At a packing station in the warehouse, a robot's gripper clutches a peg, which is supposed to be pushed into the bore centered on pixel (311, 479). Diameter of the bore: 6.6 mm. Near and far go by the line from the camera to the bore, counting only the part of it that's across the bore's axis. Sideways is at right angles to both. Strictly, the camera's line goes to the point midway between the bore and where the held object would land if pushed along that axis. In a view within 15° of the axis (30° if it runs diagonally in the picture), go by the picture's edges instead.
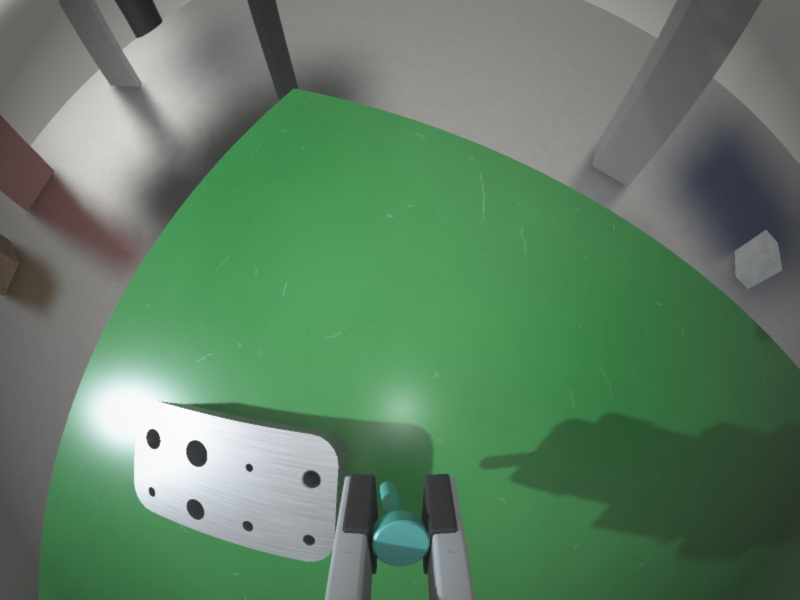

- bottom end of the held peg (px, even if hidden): (387, 487)
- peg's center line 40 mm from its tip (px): (401, 542)
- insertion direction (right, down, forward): [0.00, 0.33, 0.95]
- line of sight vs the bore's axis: 20°
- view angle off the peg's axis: 20°
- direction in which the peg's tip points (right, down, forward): [-0.11, 0.23, 0.97]
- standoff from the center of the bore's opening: 2 mm
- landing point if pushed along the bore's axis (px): (387, 486)
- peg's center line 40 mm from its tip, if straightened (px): (381, 527)
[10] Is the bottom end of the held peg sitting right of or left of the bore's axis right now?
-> right
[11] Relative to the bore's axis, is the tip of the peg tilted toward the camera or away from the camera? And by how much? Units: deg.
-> toward, 1°
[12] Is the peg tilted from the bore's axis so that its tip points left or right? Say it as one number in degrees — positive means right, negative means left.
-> -8
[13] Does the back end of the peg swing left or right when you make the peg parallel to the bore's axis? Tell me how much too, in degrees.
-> left, 8°
